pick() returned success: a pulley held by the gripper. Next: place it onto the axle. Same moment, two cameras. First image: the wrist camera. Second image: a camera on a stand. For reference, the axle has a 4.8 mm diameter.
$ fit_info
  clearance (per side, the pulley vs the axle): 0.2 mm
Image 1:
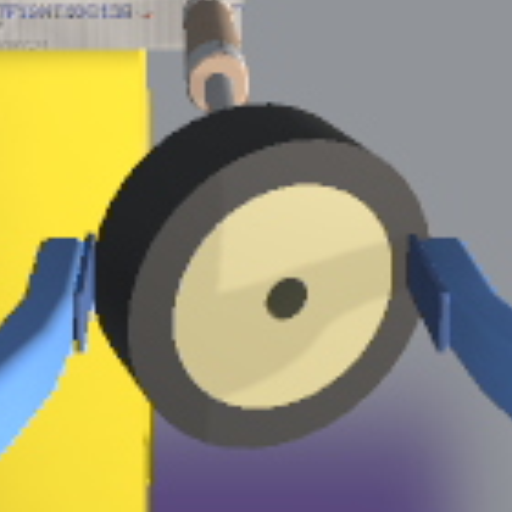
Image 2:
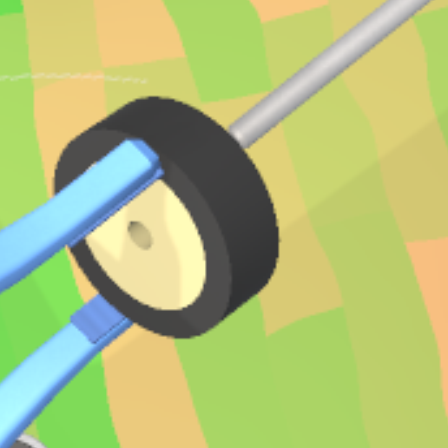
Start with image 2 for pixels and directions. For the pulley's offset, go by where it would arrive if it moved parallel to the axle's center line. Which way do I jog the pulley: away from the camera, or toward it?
away

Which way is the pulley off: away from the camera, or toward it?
toward

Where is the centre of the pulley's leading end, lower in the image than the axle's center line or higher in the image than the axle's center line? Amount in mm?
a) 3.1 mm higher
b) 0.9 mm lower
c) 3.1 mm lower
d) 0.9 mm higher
c

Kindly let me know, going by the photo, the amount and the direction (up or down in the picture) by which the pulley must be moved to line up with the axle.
Up, 3.1 mm

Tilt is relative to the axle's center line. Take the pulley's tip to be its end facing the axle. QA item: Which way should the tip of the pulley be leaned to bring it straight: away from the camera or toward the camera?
The tip should be leaned 23° toward the camera.

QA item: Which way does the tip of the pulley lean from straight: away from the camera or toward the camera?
The tip leans 23° away from the camera.

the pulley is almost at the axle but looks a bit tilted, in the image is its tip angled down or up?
its tip is angled down.

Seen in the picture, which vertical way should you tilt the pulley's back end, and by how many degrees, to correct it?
Down, 3°

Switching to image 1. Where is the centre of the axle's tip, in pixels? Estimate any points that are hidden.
(233, 192)

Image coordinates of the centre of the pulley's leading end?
(236, 249)

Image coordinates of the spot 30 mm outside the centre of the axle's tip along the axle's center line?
(246, 278)

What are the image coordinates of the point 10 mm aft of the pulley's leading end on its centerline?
(274, 287)

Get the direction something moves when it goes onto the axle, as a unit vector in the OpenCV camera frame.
[0.00, -0.19, 0.98]

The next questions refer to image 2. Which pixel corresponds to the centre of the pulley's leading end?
(192, 198)

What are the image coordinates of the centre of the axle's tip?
(234, 139)

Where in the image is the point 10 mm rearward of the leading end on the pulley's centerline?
(151, 226)

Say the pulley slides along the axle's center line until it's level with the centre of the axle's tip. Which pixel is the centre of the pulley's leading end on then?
(247, 153)

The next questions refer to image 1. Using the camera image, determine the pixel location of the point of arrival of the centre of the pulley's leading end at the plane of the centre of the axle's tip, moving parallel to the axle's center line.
(232, 217)

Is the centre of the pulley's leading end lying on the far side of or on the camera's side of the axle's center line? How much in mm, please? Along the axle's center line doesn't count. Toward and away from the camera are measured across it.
3.3 mm to the far side

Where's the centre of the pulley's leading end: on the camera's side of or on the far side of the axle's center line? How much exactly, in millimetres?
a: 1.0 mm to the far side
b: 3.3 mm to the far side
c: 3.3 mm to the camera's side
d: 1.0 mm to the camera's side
b
